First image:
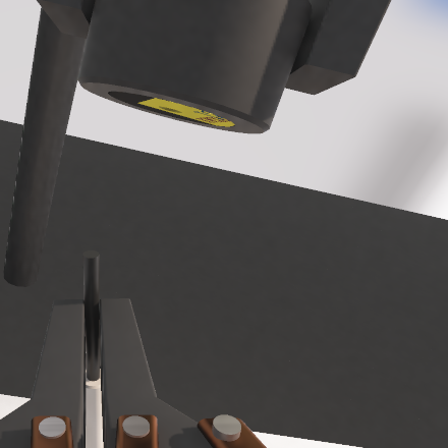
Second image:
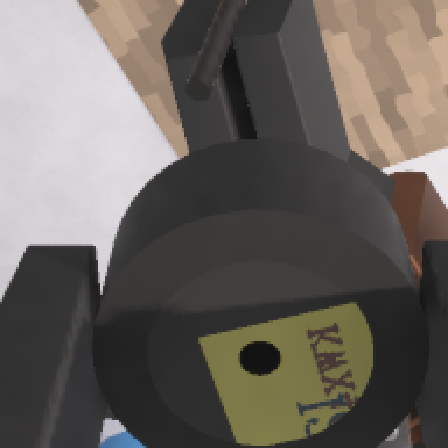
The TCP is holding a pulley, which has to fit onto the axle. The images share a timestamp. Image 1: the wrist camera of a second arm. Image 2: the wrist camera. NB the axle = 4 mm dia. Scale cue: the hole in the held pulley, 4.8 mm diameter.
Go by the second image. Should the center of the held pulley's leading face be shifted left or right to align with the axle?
left
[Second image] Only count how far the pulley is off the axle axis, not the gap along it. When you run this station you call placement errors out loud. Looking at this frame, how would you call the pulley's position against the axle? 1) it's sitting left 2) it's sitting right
2
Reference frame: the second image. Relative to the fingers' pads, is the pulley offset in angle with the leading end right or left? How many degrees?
0°
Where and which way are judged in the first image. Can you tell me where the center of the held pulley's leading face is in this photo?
(170, 109)
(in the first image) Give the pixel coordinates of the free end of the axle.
(90, 254)
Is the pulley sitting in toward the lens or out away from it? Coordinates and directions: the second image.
in
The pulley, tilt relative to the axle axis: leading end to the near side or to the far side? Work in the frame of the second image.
far side
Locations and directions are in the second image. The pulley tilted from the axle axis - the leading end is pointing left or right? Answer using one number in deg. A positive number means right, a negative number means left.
-7
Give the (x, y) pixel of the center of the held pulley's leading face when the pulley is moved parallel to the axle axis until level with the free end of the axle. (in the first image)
(158, 261)
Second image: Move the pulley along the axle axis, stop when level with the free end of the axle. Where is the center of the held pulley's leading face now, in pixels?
(305, 106)
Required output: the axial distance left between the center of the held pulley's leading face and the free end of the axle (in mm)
33.8
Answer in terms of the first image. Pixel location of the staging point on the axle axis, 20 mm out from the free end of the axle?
(89, 174)
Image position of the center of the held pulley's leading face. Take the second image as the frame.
(258, 270)
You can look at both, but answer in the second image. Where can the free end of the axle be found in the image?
(197, 91)
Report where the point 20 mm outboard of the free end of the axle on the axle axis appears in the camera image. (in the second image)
(163, 178)
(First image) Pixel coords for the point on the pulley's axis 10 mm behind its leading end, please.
(186, 54)
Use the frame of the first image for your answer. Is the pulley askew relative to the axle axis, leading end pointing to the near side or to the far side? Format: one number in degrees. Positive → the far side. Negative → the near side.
-16
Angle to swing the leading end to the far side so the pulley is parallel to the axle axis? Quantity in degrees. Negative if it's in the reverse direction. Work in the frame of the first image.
+16
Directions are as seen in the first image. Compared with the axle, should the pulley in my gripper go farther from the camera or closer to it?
It should go farther from the camera.
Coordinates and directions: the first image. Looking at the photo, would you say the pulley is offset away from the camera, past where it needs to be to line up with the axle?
No
